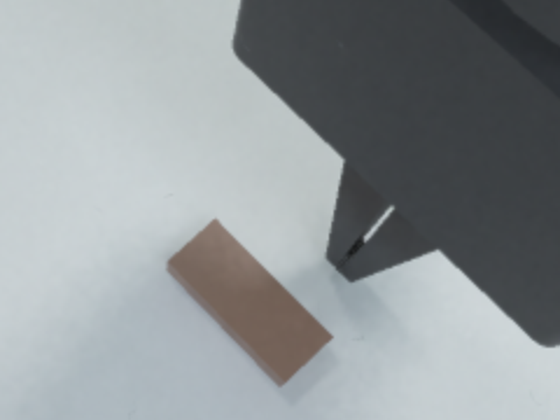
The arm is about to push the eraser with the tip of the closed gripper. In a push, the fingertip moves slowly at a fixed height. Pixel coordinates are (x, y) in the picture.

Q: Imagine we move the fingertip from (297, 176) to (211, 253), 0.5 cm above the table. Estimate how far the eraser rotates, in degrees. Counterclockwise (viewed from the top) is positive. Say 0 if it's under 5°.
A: 19
